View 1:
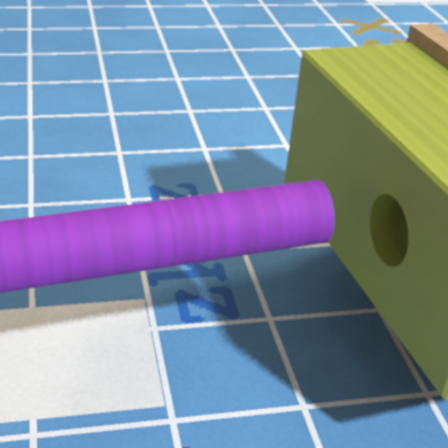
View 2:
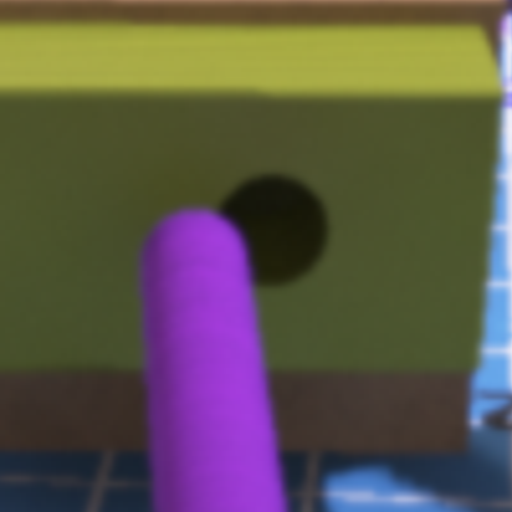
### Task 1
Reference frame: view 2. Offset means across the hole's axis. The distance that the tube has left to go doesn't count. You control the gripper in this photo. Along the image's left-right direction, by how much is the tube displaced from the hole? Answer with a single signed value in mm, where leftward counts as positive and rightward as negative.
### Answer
+7.7 mm
